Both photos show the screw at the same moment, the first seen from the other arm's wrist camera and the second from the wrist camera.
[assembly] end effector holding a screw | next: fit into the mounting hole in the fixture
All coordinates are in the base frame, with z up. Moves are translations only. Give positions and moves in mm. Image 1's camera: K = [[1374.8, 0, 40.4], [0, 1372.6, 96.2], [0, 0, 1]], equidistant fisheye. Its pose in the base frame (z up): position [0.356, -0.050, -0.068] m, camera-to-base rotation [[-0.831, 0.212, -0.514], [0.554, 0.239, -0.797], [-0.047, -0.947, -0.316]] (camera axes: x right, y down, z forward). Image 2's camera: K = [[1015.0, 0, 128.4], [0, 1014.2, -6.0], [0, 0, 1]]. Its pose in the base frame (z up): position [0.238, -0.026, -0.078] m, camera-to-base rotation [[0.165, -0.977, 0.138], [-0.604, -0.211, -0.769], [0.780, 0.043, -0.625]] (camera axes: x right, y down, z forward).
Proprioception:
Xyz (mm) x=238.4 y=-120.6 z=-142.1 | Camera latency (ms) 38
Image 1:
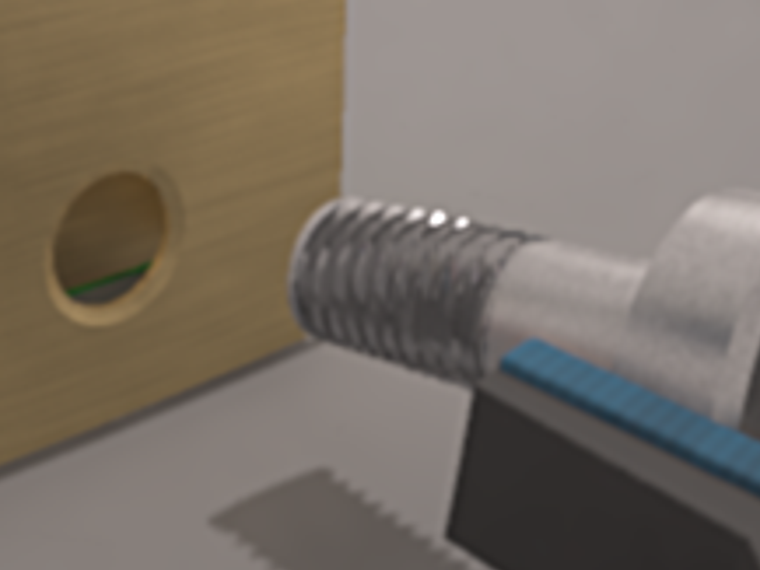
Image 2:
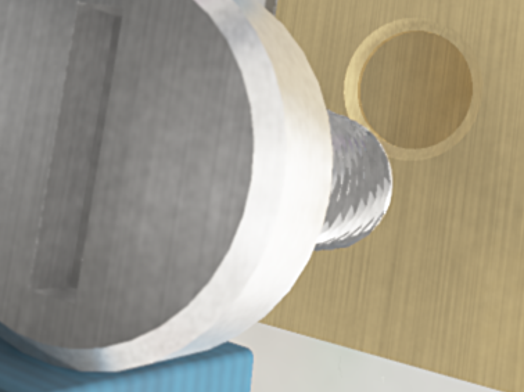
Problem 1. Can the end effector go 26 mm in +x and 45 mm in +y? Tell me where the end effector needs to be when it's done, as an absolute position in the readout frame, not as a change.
x=264.4 y=-75.6 z=-142.1
